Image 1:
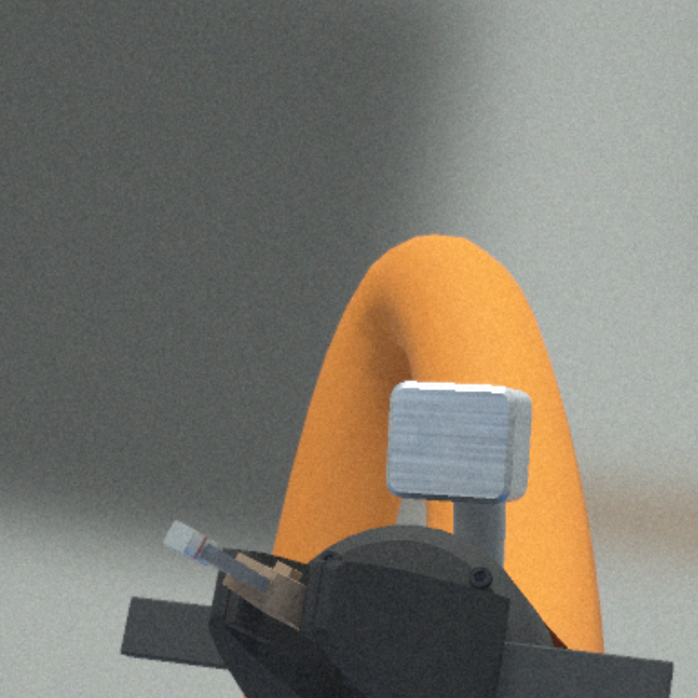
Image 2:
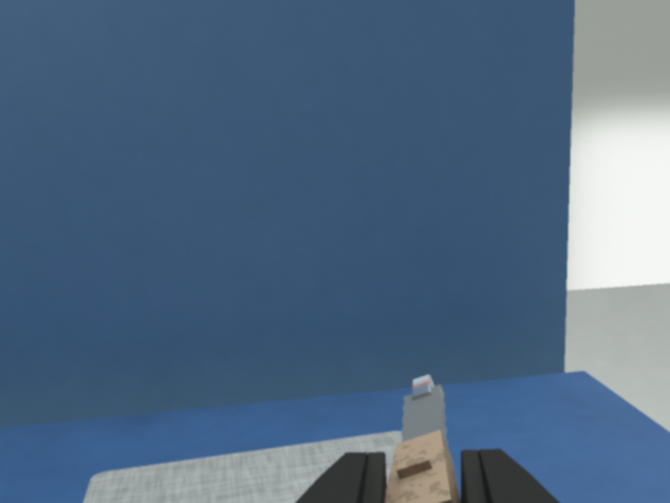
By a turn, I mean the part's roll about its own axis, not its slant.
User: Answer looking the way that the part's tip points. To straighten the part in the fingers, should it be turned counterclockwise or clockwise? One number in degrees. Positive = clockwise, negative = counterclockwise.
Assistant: 19
